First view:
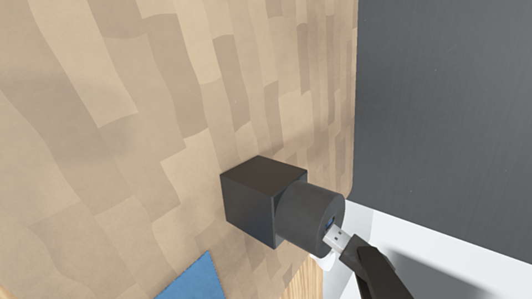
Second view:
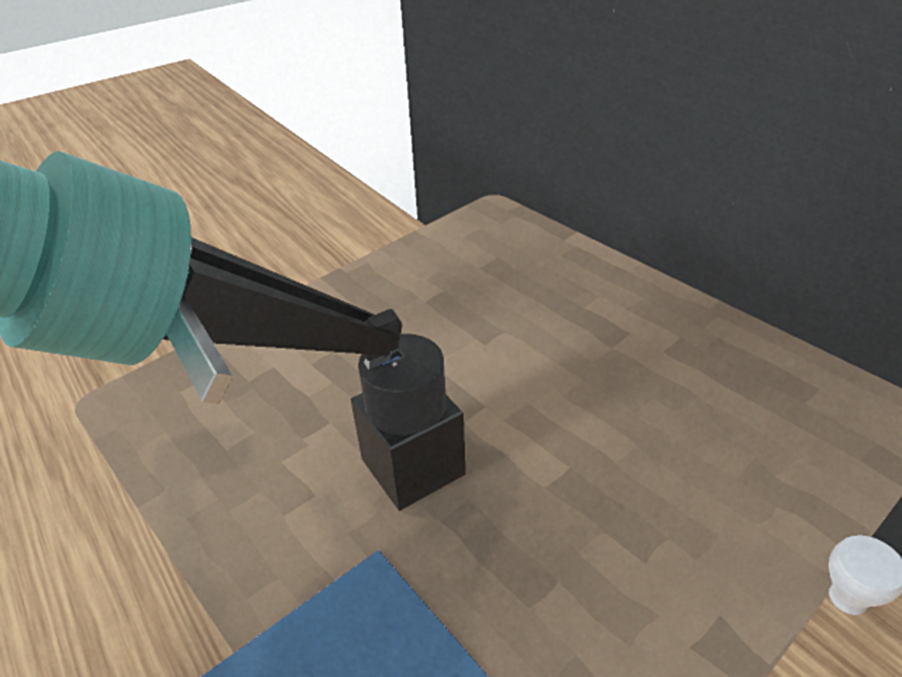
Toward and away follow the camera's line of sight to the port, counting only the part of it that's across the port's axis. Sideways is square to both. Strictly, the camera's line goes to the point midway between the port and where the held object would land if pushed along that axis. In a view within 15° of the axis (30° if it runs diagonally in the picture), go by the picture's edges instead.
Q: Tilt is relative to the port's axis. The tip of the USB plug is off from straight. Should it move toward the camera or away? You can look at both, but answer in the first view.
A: away

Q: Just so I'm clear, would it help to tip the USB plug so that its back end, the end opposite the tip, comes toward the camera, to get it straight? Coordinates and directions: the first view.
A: Yes

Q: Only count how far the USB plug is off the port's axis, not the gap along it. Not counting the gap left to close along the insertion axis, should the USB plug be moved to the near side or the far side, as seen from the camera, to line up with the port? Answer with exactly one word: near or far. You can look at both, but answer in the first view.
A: far

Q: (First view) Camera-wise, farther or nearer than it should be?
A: Nearer

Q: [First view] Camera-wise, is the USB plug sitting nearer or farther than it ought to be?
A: nearer

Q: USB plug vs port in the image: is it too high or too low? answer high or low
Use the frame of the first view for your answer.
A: low

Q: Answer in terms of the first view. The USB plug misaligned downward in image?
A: Yes

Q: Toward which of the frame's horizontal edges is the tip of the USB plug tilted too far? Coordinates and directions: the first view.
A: Toward the top edge
